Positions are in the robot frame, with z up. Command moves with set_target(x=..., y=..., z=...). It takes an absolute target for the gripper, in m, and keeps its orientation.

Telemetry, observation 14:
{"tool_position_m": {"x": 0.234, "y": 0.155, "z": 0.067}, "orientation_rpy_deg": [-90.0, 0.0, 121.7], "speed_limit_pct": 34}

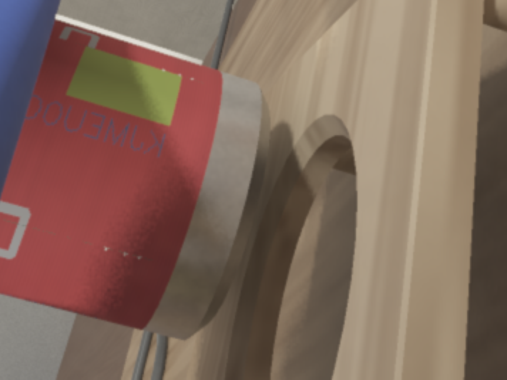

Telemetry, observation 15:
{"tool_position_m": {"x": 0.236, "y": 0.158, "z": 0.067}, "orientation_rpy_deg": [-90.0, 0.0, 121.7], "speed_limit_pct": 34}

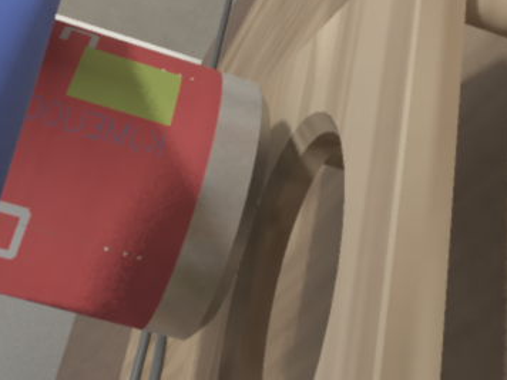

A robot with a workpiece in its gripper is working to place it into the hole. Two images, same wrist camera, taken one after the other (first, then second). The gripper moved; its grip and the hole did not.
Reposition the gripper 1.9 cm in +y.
set_target(x=0.236, y=0.177, z=0.067)

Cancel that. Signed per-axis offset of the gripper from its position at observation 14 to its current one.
{"x": 0.002, "y": 0.003, "z": 0.000}
